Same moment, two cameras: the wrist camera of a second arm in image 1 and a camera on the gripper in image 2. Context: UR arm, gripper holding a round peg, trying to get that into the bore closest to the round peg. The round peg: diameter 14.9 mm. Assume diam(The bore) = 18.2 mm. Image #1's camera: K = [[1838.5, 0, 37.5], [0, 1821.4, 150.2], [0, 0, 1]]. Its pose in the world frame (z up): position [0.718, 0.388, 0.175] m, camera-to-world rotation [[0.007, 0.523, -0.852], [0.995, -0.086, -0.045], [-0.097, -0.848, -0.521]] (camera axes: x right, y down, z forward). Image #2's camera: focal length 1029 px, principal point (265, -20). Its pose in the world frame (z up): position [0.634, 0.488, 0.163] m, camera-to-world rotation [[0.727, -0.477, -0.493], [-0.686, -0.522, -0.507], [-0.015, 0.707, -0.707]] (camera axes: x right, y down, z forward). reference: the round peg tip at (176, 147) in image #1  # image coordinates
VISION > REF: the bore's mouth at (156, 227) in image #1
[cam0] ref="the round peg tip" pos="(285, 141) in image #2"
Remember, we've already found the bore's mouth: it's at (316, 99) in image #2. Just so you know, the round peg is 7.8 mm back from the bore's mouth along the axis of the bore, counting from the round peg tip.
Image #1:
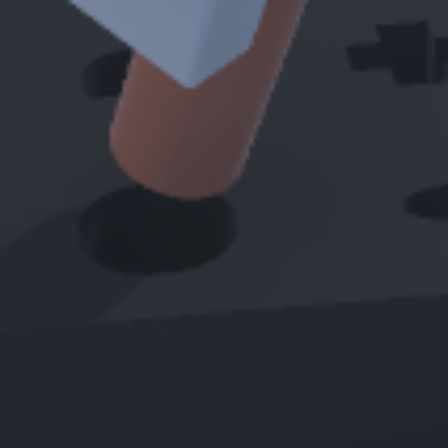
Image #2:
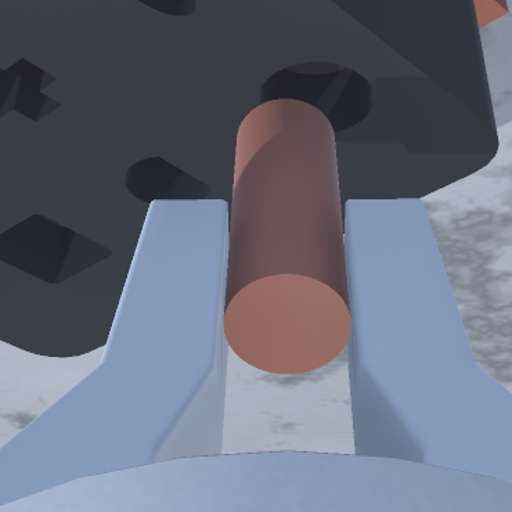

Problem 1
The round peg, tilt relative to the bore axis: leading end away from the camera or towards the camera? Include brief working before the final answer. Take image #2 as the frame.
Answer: If it were straight, the round peg would be seen about 54° from end-on
It's seen about 32° from end-on
Its tail end leans 54 - 32 = 22° towards the camera, so its leading end points away from the camera
Answer: away
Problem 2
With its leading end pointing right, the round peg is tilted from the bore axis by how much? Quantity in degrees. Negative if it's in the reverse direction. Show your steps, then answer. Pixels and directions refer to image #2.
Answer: Leading end at (285, 141)
30 mm back along its center line: (286, 271)
If it were straight, that would be at (285, 328)
The difference has a component of 2.8 px right
At about 7.81 px/mm, that's 2.8 / 7.81 = 0.4 mm
Its tail end leans asin(0.4 / 30) = 1° that way, so its leading end points left
Answer: -1
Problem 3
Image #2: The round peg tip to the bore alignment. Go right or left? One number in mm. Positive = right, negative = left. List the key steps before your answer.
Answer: Leading end at (285, 141), bore at (316, 99)
Gap along the axis ≈ 7.8 mm
Pushed straight in, it lands at (285, 101)
Its miss has a component of 30.2 px left
Scale that way ≈ 6.38 px/mm
Offset = 30.2 / 6.38 = 4.7 mm
Answer: 4.7
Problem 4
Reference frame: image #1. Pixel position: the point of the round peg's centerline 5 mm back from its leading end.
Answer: (187, 116)
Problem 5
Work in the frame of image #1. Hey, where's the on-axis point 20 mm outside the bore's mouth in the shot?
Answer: (144, 69)
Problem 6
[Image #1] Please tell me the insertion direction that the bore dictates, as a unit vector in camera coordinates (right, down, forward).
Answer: [0.10, 0.85, 0.52]
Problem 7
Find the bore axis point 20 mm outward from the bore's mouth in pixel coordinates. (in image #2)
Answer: (318, 210)
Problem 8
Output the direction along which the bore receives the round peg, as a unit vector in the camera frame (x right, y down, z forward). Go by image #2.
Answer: [0.02, -0.71, 0.71]
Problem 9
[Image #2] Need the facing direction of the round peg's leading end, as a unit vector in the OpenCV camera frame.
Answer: [0.01, -0.40, 0.92]
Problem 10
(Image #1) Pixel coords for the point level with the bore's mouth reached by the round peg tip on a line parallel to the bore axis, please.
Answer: (180, 206)
